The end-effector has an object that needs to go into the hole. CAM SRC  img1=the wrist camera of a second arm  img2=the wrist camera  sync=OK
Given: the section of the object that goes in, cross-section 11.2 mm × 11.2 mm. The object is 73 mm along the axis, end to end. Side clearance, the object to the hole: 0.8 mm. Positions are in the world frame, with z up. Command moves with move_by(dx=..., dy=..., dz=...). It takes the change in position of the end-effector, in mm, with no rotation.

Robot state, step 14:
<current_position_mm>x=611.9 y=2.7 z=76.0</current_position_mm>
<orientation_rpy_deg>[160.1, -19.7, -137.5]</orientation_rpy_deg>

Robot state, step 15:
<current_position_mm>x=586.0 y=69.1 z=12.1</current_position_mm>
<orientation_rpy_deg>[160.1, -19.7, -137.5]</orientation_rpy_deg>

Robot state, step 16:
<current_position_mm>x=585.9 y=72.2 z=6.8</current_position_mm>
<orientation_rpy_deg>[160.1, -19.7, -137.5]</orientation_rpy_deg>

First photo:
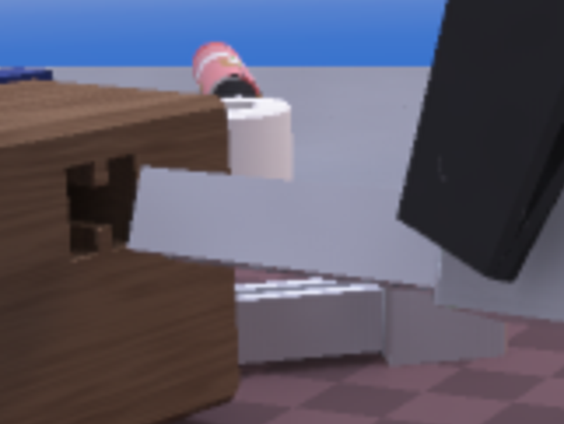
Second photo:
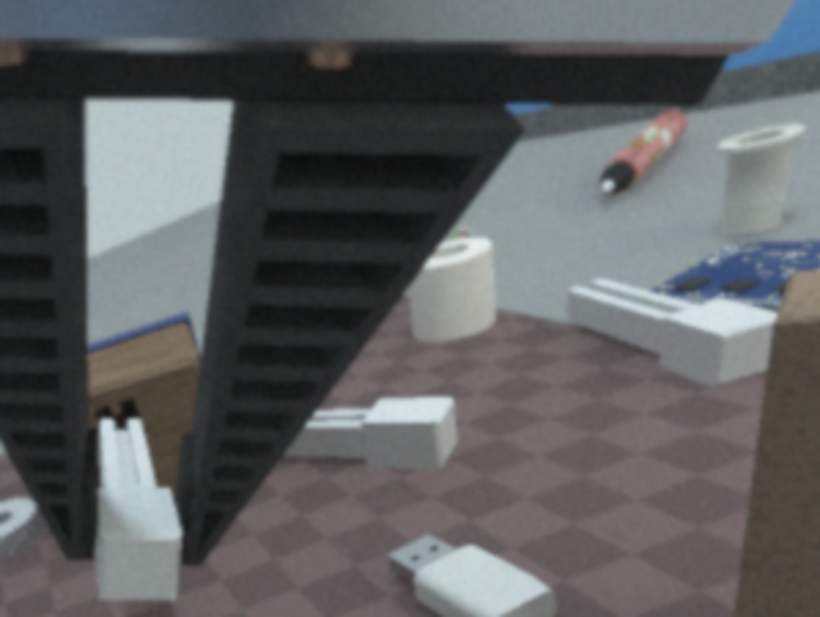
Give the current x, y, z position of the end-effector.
x=585.9 y=72.2 z=6.8
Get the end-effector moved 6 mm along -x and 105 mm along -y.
move_by(dx=-6.0, dy=-105.0, dz=0.0)
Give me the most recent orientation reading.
[160.1, -19.7, -137.5]
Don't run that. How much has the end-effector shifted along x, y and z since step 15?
x=-0.1 y=3.1 z=-5.3
